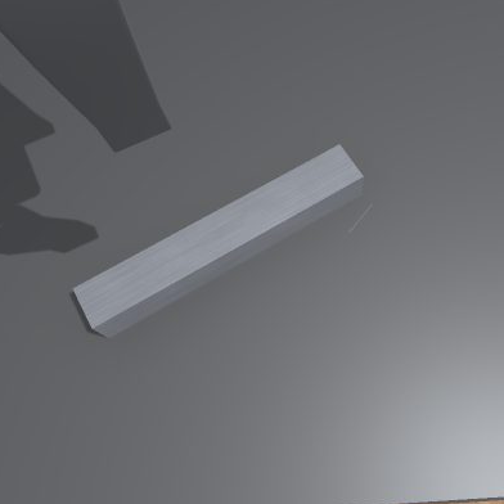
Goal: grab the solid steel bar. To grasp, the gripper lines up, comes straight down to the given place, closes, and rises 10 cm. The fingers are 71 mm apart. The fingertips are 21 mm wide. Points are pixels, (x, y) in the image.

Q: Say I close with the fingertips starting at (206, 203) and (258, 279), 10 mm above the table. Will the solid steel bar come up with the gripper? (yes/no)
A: yes
